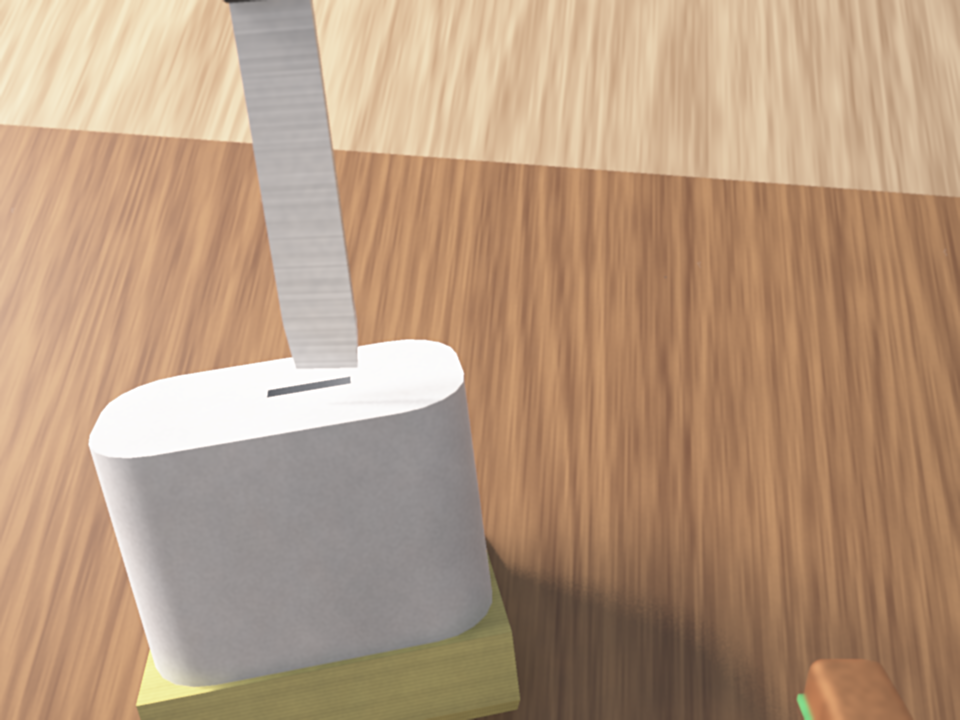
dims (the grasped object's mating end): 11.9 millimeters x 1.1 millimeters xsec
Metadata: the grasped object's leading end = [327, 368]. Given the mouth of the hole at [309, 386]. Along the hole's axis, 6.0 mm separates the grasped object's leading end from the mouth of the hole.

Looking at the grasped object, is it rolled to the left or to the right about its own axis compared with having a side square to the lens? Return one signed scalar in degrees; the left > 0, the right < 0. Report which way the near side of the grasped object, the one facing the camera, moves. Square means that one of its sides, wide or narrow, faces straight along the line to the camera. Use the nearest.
20.1

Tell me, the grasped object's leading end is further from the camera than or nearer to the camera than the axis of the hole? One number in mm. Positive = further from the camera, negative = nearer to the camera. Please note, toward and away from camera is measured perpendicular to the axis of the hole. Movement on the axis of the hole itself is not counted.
-8.5

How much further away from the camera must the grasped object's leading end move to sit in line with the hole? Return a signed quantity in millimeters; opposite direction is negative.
8.5

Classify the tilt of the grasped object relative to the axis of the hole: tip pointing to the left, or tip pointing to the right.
Left

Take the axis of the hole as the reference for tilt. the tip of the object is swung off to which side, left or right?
left

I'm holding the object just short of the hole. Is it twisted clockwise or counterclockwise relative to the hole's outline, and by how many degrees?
Clockwise, 17.6 degrees.

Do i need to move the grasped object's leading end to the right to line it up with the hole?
No

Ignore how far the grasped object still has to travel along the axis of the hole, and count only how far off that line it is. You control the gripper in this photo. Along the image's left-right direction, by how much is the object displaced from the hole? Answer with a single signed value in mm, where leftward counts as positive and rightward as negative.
-3.4 mm
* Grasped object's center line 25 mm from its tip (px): [303, 216]
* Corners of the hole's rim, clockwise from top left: [267, 389], [350, 375], [351, 383], [266, 398]
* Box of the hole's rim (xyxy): [266, 375, 351, 398]
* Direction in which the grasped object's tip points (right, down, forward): [0.08, 0.92, 0.37]
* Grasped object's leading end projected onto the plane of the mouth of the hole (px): [333, 402]
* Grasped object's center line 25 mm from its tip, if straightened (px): [298, 217]
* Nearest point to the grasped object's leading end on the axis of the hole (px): [302, 354]
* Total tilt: 1.8 degrees
